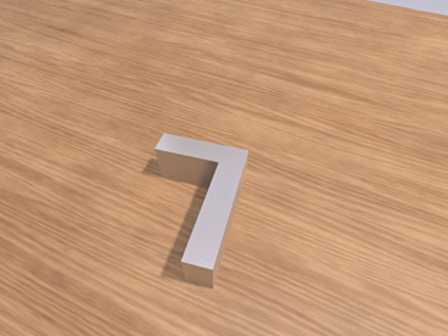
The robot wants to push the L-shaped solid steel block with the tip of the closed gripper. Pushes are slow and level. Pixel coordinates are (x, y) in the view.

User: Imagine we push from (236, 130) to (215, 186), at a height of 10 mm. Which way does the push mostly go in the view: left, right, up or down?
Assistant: down

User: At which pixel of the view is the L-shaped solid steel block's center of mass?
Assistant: (209, 193)

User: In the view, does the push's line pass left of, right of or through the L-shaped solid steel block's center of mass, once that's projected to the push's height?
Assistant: Through it

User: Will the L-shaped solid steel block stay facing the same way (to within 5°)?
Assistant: Yes
